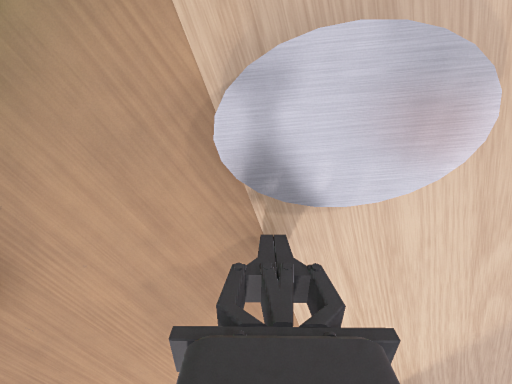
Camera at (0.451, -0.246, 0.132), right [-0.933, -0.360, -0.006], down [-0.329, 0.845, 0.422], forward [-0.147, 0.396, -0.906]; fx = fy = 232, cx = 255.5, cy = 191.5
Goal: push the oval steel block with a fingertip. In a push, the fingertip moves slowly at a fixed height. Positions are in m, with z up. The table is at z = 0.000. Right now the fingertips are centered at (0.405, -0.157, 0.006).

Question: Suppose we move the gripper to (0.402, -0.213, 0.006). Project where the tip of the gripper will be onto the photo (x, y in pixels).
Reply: (316, 175)

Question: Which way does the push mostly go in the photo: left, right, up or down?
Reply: up

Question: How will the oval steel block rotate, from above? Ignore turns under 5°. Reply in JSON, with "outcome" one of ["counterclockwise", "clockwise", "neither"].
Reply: {"outcome": "neither"}

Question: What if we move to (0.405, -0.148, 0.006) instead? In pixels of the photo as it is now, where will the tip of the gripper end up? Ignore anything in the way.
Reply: (267, 256)

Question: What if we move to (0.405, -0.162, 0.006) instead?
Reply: (275, 241)
